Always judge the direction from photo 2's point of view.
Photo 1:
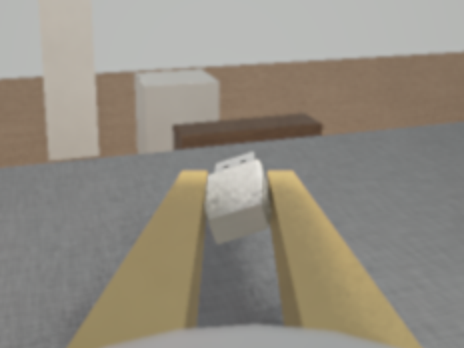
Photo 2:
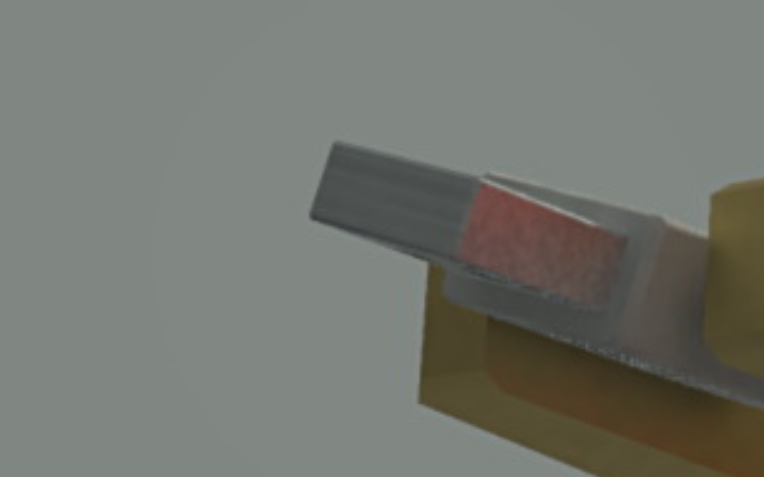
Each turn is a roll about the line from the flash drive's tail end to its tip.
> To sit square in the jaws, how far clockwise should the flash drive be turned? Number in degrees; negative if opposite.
-19
